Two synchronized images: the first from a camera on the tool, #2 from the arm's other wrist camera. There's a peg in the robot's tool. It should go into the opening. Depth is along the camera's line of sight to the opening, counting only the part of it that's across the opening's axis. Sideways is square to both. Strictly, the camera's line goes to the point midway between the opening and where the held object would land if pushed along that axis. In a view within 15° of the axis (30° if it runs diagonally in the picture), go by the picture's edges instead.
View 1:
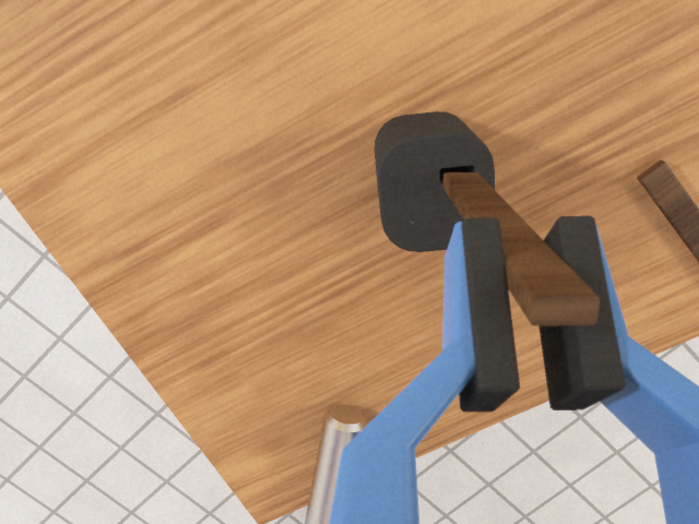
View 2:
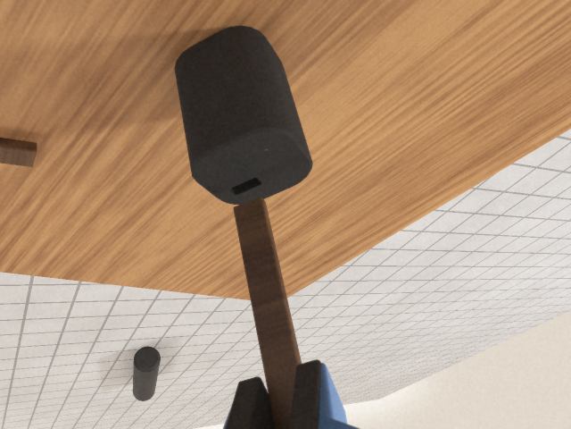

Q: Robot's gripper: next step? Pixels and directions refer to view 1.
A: Roll the peg 5 deg counterclockwise, as seen from its back end. Then slide it straight in.
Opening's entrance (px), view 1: (457, 175)
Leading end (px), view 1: (460, 180)
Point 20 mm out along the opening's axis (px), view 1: (469, 194)
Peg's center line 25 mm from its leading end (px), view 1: (480, 205)
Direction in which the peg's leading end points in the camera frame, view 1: [-0.01, -0.34, 0.94]
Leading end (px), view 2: (249, 205)
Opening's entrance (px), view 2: (245, 186)
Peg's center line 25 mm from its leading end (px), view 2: (265, 284)
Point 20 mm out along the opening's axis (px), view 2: (258, 245)
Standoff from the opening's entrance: 7 mm
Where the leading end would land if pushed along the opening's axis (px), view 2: (245, 186)
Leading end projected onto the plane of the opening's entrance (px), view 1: (457, 174)
